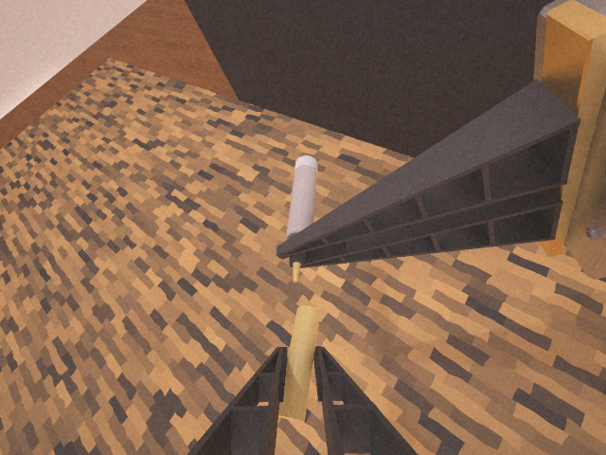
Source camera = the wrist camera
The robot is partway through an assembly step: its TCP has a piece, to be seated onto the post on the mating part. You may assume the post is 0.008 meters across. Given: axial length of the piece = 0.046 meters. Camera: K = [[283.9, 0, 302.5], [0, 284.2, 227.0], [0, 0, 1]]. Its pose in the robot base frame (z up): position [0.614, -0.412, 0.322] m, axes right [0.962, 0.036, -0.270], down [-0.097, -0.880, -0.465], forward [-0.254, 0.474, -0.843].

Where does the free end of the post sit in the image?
[295, 281]
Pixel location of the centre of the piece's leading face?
[308, 310]
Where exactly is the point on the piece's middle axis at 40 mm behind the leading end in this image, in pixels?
[293, 402]
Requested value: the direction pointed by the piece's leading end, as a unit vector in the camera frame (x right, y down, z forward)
[0.18, -0.78, 0.60]
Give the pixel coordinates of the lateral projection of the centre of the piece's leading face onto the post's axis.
[292, 304]
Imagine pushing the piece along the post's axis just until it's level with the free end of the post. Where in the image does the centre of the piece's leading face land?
[310, 288]
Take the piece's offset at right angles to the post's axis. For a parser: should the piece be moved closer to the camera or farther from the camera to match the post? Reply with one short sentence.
It should be moved closer to the camera.
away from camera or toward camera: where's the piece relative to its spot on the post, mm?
away from camera, 6.4 mm
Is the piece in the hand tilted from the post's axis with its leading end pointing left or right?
Right
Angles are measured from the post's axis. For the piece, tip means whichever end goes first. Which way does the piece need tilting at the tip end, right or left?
Left
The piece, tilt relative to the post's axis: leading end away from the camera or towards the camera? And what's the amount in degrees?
Away, 2 degrees
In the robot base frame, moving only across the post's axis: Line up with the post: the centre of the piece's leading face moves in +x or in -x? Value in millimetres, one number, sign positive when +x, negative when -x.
-5.8
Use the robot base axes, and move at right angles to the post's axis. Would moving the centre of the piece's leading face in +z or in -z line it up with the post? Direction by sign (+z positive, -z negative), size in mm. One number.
8.4
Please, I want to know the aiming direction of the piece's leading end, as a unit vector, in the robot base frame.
[0.09, 0.98, -0.20]
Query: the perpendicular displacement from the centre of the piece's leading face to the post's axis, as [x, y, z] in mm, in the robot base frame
[-5.8, 1.2, 8.4]
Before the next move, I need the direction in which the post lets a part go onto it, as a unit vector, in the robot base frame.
[0.00, 0.99, -0.14]
